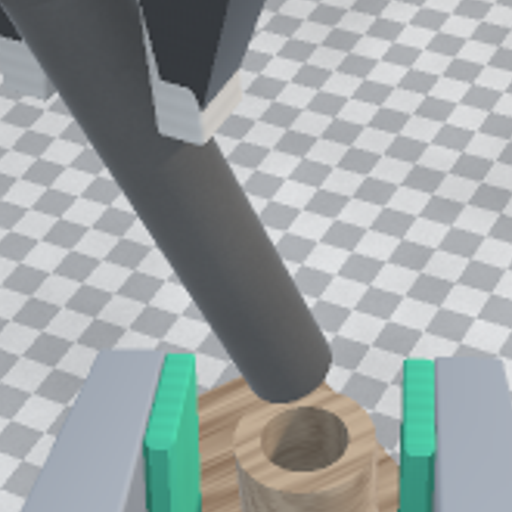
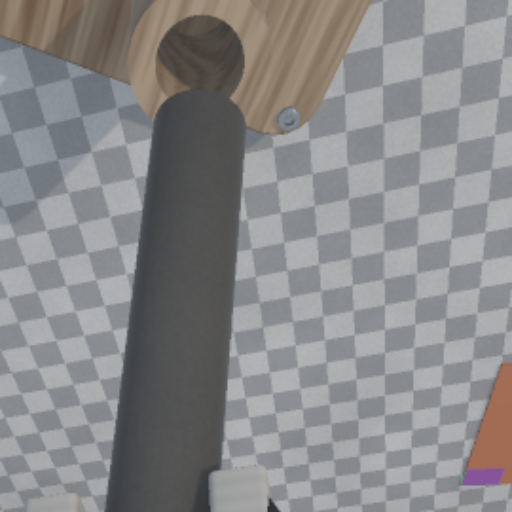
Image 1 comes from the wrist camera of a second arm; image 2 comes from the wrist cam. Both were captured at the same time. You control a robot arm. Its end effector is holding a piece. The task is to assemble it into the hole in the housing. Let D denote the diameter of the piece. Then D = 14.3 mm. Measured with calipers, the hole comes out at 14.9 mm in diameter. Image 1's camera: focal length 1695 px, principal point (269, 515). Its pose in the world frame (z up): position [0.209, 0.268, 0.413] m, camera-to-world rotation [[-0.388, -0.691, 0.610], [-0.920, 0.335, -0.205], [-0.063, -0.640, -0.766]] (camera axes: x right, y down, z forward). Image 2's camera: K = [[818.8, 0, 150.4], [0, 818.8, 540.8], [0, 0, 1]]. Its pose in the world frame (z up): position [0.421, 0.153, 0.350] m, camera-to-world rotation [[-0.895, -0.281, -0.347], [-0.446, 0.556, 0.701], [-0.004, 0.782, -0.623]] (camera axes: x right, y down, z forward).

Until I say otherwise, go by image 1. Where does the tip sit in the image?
(288, 365)
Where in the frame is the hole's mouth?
(304, 438)
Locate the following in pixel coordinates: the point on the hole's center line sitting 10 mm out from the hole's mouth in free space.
(301, 397)
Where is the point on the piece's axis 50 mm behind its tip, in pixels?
(169, 167)
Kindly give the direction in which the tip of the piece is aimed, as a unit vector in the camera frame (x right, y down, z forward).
[0.33, 0.46, 0.82]
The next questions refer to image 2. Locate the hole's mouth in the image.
(199, 65)
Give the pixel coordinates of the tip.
(199, 129)
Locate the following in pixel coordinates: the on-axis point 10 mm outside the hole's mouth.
(201, 91)
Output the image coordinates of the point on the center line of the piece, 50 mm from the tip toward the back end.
(171, 414)
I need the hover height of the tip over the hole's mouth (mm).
18.7 mm
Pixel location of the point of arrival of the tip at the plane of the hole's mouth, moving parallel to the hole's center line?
(195, 77)
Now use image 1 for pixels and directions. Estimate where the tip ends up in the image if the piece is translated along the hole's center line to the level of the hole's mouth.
(294, 444)
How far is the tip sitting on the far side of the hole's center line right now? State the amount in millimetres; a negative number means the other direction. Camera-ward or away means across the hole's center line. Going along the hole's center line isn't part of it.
-1.0
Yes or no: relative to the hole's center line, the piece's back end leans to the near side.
Yes
